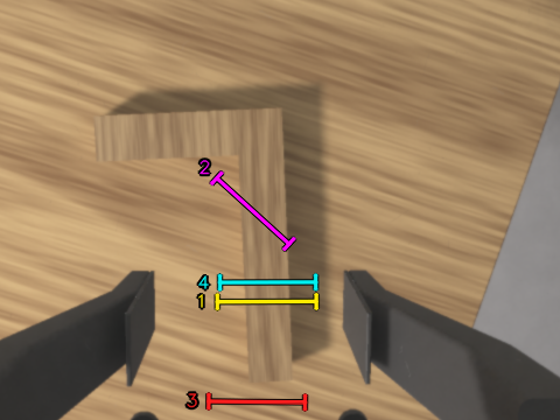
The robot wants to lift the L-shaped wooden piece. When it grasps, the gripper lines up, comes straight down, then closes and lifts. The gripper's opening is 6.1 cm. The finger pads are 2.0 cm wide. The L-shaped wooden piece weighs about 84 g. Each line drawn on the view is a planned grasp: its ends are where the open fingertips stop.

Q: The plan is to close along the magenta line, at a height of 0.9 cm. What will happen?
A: A finger hits the L-shaped wooden piece on the way in.
